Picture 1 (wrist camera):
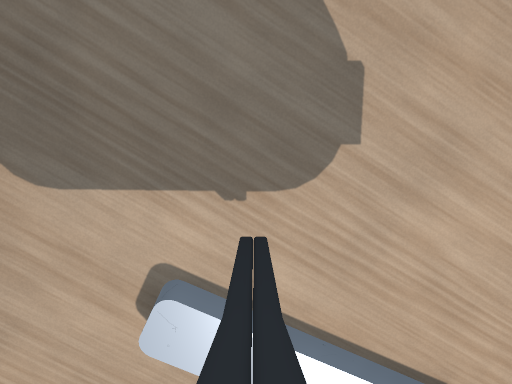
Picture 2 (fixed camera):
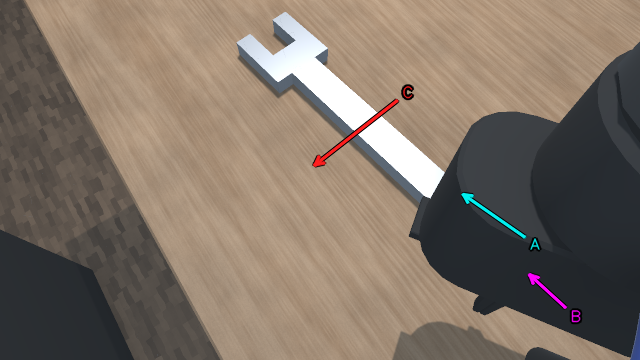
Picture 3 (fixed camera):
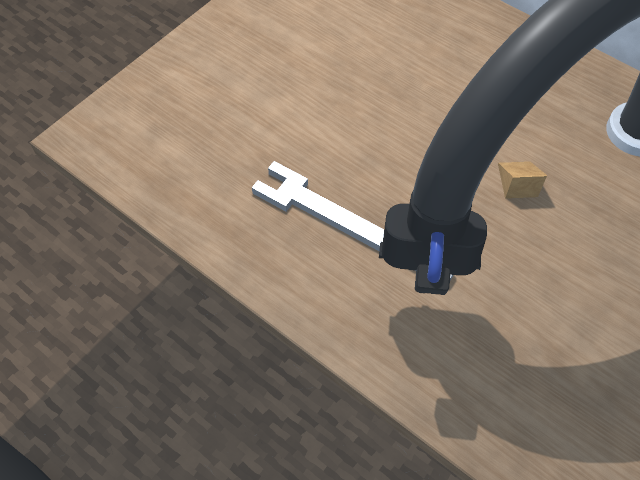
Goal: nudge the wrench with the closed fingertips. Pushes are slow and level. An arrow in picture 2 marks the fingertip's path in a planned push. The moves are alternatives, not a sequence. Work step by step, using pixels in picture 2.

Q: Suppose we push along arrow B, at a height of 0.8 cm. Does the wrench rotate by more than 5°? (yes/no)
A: Center of mass: (367, 129)
Path: (565, 307) to (529, 275)
Looking along the push, its line passes 0.1 cm right of the center of mass.
That leaves almost no lever to turn it.
Answer: no

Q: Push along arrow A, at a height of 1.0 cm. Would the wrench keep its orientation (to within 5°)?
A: Center of mass: (367, 129)
Path: (524, 236) to (463, 194)
The line of the push goes through the center of mass.
That leaves almost no lever to turn it.
Answer: Yes
